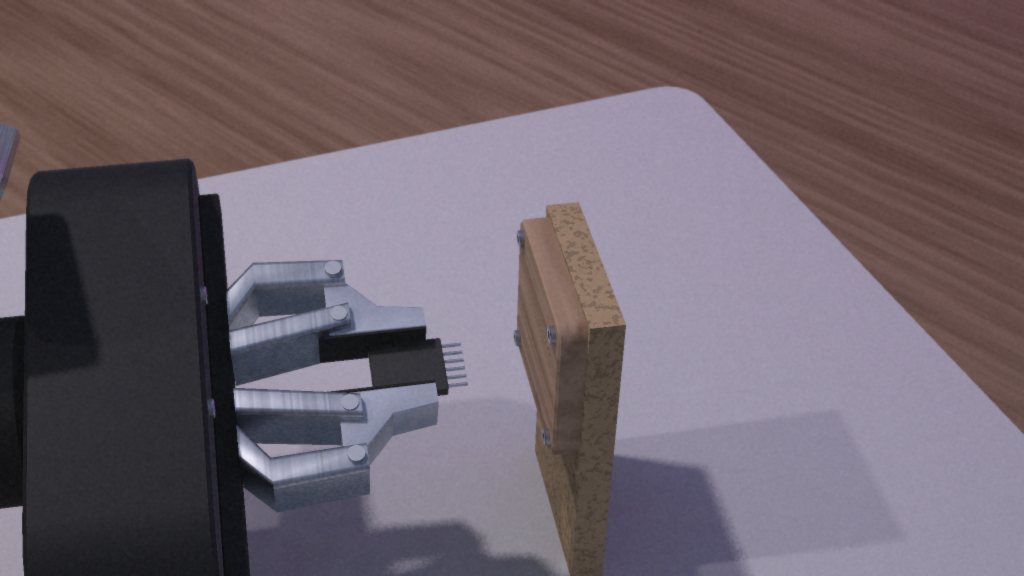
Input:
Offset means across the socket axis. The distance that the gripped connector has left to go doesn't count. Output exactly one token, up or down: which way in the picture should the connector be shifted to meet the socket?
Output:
up

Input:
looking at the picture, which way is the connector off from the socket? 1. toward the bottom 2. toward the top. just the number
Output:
1

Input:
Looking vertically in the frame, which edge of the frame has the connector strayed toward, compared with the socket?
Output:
The bottom edge
